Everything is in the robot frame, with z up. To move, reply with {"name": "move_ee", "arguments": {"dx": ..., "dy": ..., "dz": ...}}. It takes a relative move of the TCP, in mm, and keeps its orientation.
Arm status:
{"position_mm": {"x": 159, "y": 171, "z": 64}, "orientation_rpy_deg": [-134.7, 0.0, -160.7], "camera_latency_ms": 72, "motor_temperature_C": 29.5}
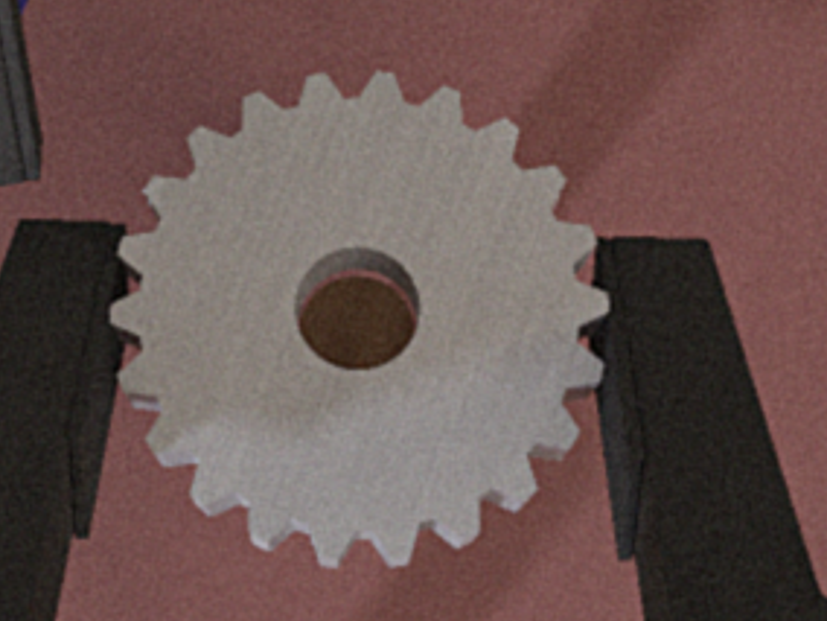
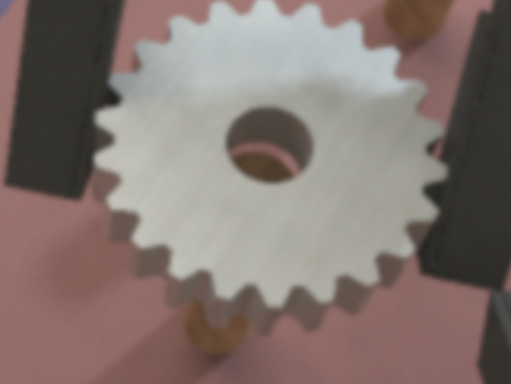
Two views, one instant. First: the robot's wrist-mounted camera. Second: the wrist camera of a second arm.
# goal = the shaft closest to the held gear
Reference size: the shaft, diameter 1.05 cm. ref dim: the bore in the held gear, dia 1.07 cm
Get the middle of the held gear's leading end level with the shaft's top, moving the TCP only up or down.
{"name": "move_ee", "arguments": {"dx": 0, "dy": 0, "dz": -2}}

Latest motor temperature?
29.5 C

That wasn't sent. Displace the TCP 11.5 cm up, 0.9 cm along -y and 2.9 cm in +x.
{"name": "move_ee", "arguments": {"dx": 29, "dy": -9, "dz": 115}}
